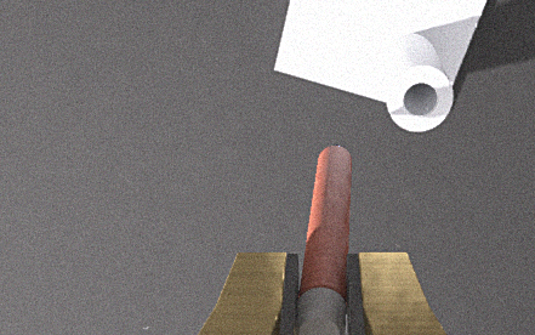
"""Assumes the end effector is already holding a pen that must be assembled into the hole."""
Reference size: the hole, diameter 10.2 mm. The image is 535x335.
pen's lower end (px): (336, 145)
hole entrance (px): (420, 99)
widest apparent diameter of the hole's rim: 35 px
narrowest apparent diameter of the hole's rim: 32 px
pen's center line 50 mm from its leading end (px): (328, 228)
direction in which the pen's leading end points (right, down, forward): [0.05, -0.59, 0.81]
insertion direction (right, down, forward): [0.01, -0.59, 0.81]
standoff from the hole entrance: 15.9 mm
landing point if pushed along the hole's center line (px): (336, 125)
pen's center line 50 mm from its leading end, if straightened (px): (337, 229)
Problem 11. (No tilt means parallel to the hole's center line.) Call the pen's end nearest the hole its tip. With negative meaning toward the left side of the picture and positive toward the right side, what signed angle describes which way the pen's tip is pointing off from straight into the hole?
+2.2°
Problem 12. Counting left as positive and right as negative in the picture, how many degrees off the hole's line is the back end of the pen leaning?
2.2°
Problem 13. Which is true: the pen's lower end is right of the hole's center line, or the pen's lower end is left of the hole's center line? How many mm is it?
left, 26.8 mm
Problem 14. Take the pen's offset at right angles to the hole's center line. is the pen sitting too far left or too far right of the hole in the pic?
too far left
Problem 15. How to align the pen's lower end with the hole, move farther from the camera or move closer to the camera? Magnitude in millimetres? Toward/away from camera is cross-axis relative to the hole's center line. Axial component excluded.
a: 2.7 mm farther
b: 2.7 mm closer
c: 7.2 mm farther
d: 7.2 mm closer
b
